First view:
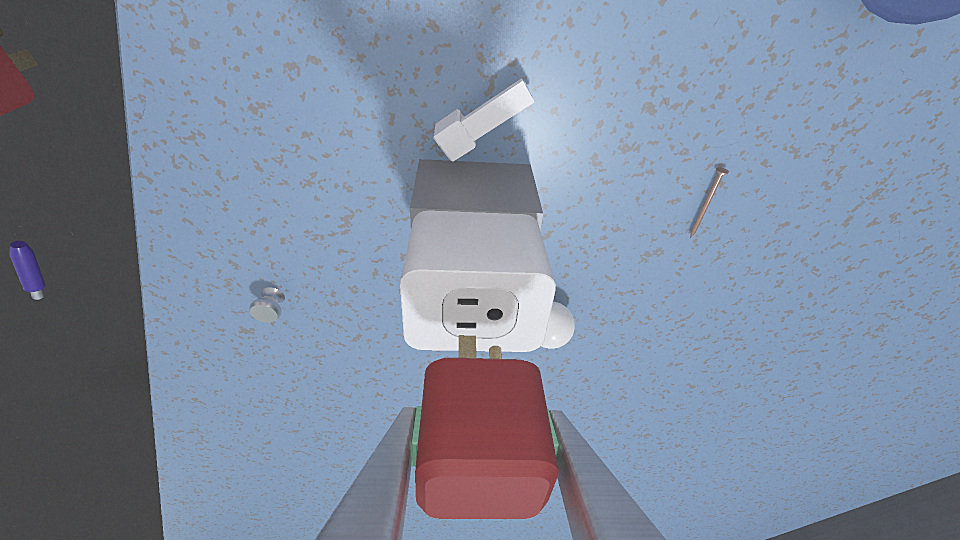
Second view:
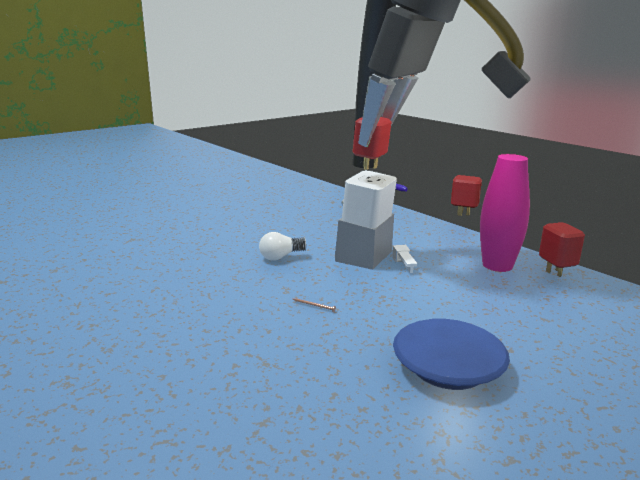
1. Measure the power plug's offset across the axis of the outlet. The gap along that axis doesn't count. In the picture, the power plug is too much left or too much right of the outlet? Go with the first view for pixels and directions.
Too much left
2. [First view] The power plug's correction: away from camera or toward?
Toward the camera.
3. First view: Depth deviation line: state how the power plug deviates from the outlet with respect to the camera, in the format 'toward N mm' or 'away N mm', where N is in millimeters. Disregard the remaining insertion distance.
away 5.8 mm
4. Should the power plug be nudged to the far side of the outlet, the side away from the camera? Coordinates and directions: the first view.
No
